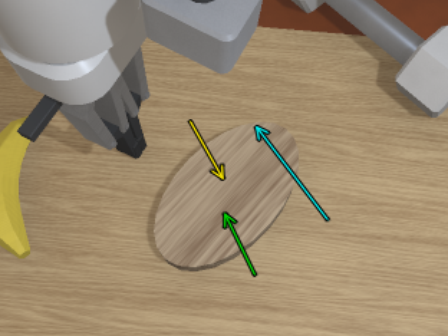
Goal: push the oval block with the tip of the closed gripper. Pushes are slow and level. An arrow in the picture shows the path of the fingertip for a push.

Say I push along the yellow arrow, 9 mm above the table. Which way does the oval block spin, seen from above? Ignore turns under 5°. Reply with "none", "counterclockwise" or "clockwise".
none
